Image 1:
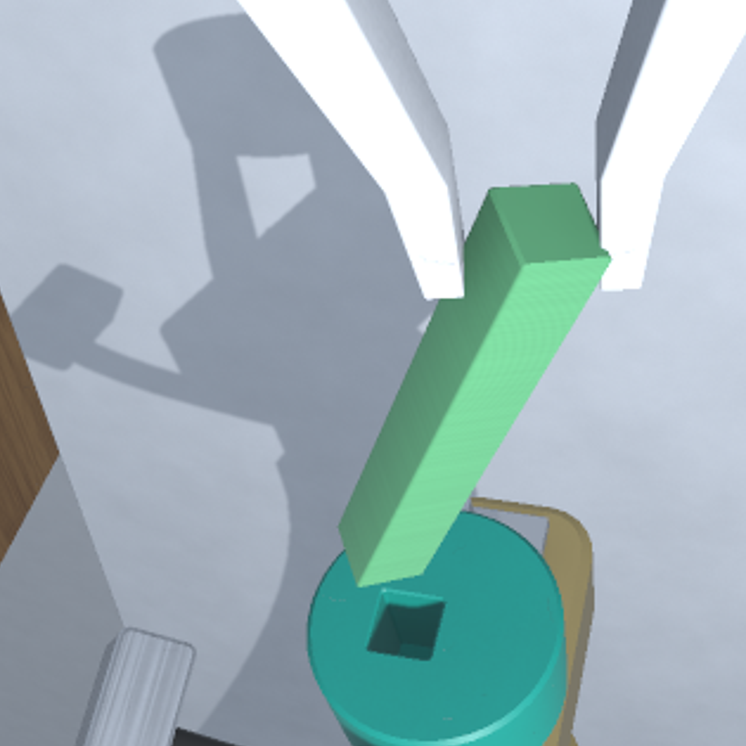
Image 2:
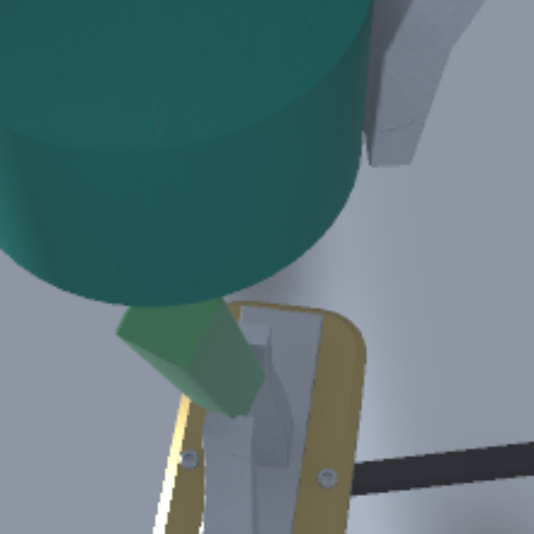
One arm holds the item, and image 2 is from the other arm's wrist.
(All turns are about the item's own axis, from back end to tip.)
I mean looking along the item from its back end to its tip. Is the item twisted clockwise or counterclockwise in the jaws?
Counterclockwise

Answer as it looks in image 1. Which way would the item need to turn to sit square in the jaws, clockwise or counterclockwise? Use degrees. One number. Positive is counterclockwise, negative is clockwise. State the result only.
-20

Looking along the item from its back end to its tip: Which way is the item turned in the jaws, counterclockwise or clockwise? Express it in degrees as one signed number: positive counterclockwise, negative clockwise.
20

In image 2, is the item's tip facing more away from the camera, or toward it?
Toward

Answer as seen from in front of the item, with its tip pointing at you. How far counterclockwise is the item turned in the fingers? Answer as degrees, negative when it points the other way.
-20
